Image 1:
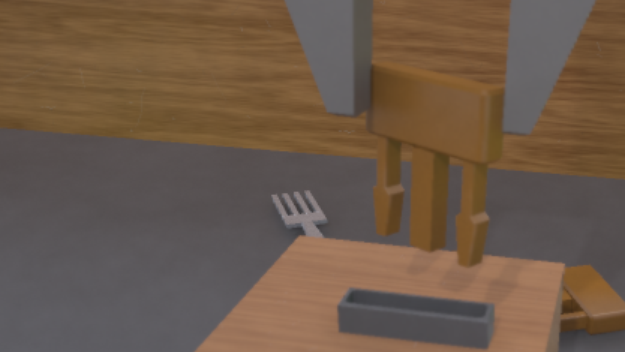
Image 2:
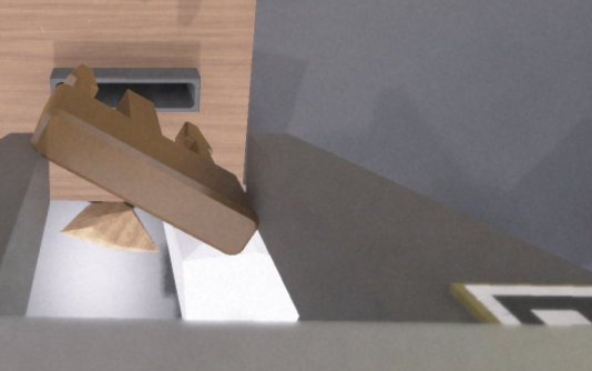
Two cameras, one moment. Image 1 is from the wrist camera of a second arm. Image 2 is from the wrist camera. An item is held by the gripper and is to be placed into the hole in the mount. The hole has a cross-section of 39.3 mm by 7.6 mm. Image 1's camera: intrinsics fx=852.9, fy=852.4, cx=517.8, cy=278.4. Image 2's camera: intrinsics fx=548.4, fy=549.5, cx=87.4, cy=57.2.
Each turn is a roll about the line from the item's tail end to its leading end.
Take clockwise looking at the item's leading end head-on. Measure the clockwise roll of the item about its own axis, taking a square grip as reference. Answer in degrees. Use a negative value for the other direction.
-29
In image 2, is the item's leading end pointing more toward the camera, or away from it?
Away
